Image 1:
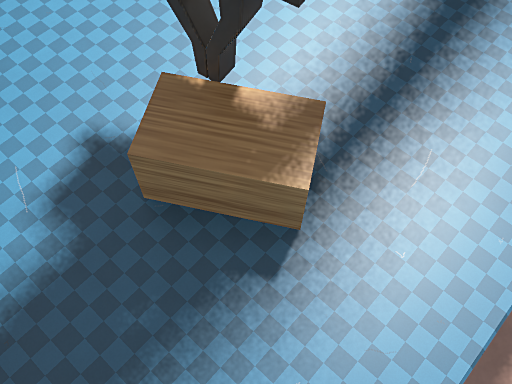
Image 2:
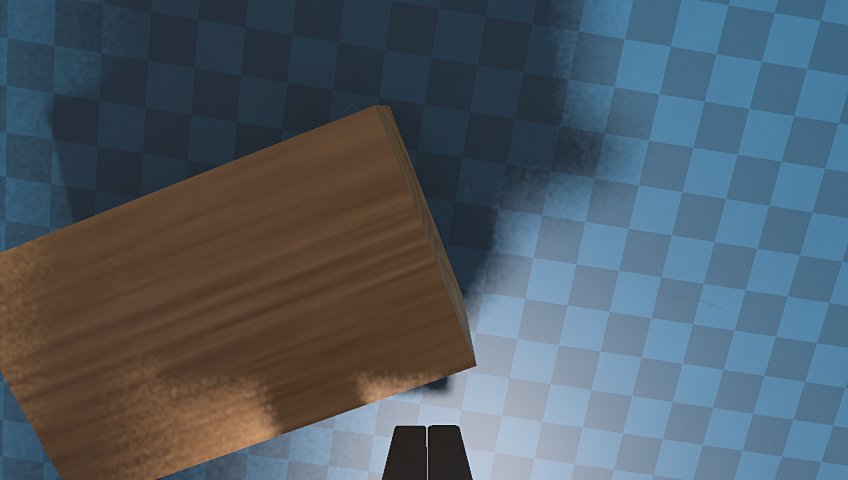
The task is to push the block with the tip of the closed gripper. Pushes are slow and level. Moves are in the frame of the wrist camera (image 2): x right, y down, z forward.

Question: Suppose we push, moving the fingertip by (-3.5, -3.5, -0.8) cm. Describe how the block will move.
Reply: It slides along with almost no turn.

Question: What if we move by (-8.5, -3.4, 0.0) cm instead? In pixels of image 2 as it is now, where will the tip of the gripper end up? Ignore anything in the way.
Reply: (104, 327)

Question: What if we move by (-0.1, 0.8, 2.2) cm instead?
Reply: (422, 457)
